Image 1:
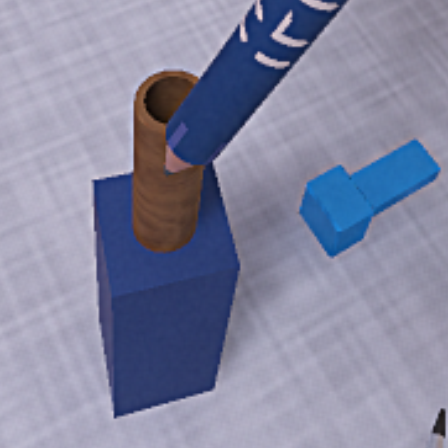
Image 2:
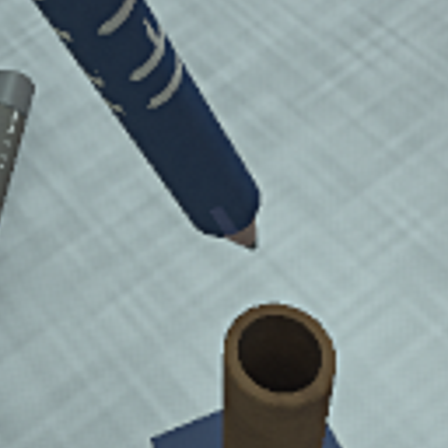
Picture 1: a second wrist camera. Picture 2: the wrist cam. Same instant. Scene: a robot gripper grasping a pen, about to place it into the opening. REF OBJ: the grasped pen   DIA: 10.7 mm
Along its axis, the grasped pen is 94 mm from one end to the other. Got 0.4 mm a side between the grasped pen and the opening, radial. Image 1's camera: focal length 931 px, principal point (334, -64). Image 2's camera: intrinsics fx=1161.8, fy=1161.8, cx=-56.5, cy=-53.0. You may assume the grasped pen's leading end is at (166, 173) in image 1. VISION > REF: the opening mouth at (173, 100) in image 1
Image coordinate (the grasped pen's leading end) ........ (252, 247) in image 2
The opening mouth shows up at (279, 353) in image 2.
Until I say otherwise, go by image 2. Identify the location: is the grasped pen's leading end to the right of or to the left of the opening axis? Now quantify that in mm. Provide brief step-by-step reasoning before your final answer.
Bottom at (252, 247), opening at (279, 353)
Gap along the axis ≈ 0.3 mm
Pushed straight in, it lands at (252, 248)
Its miss has a component of 33.2 px left
Scale that way ≈ 7.29 px/mm
Offset = 33.2 / 7.29 = 4.6 mm
So: Left, 4.6 mm
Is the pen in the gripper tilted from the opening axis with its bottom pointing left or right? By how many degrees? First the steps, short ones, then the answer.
Bottom at (252, 247)
50 mm back along its center line: (130, 61)
If it were straight, that would be at (262, 35)
The difference has a component of 129.7 px left
At about 8.59 px/mm, that's 129.7 / 8.59 = 15.1 mm
Its top leans asin(15.1 / 50) = 18° that way, so its bottom points right
So: Right, 18°
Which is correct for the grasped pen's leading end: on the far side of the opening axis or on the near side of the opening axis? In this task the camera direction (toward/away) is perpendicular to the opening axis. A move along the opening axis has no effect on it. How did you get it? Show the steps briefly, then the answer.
Image 2: bottom at (252, 247), opening at (279, 353)
Image 1: bottom at (166, 173), opening at (173, 100)
Let g be the gap along the axis, d the offset away from image 2's camera, and s the offset to the right in image 2
s ≈ -4.6 mm
In image 2 it looks 14.1 mm out along the axis: 0.41 g + 0.91 d + 0.03 s = 14.1
In image 1 it looks -13.4 mm out along the axis: 0.55 g - 0.8 d + 0.25 s = -13.4
Solving: g = 0.3 mm, d = 15.5 mm
So: Far side
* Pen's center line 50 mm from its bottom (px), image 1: (280, 26)
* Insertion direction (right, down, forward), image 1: [-0.16, 0.68, 0.72]
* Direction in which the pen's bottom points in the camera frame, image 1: [-0.46, 0.61, 0.64]
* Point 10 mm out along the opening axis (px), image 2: (282, 320)
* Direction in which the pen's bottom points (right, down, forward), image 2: [0.47, 0.61, 0.64]
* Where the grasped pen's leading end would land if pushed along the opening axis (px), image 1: (166, 173)
